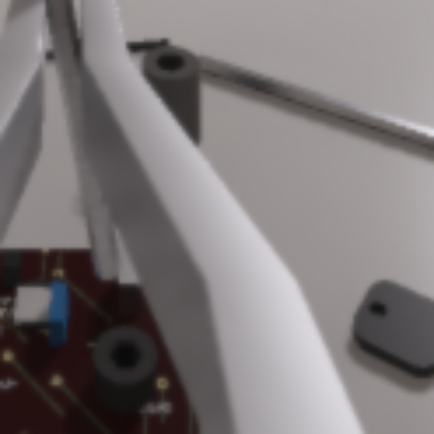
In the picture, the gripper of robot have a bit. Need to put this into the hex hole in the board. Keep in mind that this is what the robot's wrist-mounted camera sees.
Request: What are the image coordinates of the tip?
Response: (108, 271)
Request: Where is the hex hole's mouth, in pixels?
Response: (125, 354)
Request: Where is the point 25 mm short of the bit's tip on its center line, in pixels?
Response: (88, 162)
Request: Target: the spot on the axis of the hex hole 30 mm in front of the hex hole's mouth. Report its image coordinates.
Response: (118, 225)
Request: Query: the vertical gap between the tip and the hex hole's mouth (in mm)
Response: 14.2
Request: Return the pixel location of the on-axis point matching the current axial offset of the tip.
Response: (122, 295)
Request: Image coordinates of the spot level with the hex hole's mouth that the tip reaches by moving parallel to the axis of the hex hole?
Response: (112, 329)
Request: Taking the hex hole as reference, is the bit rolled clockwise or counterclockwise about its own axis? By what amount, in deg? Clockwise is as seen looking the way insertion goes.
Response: Unclear from this view: probably between 22.0° clockwise and 12.0° counterclockwise. I'd look again from closer, or from another side.
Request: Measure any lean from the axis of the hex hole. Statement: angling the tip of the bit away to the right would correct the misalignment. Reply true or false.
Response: false
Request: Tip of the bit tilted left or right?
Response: Right
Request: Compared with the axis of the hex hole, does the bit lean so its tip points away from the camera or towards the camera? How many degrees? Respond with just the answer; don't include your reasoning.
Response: 1.4° towards
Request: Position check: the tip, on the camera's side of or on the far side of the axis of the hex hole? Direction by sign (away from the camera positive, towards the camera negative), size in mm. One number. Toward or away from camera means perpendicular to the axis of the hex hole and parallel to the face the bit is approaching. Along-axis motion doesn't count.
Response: 5.5
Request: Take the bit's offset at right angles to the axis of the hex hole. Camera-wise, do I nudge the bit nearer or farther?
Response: nearer
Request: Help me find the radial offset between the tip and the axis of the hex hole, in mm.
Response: 6.0
